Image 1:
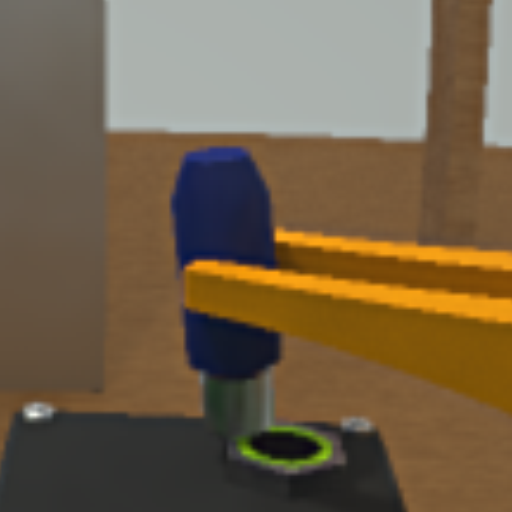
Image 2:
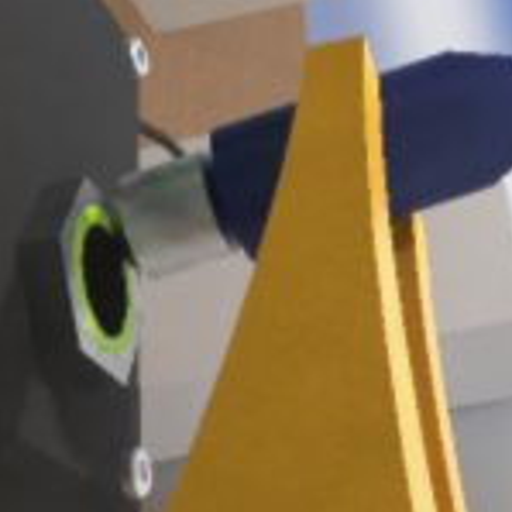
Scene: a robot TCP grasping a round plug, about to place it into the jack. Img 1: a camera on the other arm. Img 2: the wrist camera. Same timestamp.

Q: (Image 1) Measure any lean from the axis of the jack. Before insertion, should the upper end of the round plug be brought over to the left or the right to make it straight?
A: right
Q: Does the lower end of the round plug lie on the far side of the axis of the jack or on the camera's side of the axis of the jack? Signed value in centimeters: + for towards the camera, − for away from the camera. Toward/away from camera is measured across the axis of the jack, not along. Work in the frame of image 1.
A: -0.32
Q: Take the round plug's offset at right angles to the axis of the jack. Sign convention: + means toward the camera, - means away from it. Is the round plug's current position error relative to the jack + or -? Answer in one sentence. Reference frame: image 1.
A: The error is -.
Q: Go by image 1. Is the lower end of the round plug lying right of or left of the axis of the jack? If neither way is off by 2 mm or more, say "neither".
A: Left
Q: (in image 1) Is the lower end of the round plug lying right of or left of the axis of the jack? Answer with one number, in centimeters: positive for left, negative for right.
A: 0.80
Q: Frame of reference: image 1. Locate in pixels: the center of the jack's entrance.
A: x=284, y=445
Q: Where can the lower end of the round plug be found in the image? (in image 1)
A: x=240, y=430
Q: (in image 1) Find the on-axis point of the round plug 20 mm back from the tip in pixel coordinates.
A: x=232, y=324
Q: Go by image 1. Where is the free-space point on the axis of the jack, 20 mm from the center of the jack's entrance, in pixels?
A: x=292, y=337
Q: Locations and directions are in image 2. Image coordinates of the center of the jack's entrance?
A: x=105, y=280
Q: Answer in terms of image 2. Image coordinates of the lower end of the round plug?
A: x=124, y=232
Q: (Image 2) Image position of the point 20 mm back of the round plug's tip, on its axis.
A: x=284, y=180
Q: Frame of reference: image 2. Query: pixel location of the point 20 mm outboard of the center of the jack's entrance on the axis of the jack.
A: x=277, y=246
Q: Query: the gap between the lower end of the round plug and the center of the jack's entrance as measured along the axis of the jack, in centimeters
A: 0.07
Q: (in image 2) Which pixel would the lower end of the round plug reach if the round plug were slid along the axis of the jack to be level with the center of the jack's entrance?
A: x=119, y=234
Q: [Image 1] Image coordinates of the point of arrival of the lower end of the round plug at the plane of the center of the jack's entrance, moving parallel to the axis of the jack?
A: x=240, y=434
